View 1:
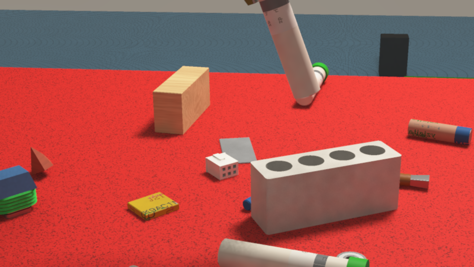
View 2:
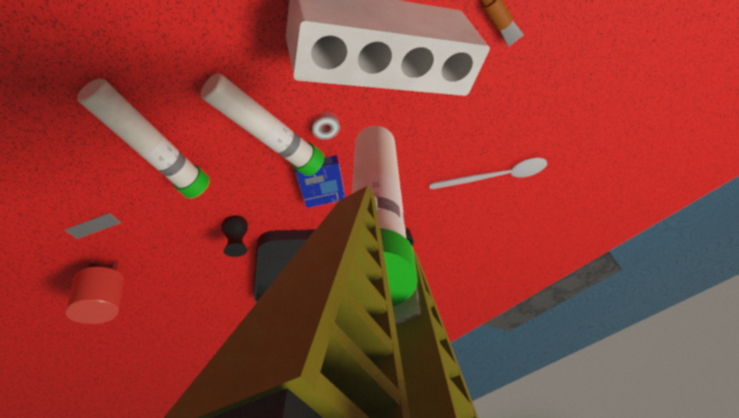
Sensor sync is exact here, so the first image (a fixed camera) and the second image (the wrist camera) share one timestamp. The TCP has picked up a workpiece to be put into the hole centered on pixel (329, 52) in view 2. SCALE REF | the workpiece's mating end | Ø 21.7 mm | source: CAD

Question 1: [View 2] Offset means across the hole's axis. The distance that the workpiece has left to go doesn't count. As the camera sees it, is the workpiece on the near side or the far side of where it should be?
the far side
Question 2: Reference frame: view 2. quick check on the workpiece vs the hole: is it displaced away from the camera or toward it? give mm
away from the camera, 21.7 mm
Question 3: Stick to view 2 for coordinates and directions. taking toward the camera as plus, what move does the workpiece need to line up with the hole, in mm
+21.7 mm
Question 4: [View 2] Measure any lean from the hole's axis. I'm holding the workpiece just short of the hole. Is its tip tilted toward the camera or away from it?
Away from the camera.
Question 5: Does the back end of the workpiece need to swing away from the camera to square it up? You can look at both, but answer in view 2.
Yes
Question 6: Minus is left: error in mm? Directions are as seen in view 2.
8.5 mm
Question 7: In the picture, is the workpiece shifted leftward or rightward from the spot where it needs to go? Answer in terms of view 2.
It's shifted rightward.
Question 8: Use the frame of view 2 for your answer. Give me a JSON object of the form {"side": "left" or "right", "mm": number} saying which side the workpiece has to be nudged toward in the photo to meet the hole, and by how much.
{"side": "left", "mm": 8.5}
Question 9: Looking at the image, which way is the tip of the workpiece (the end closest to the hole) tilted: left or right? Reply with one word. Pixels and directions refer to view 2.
right
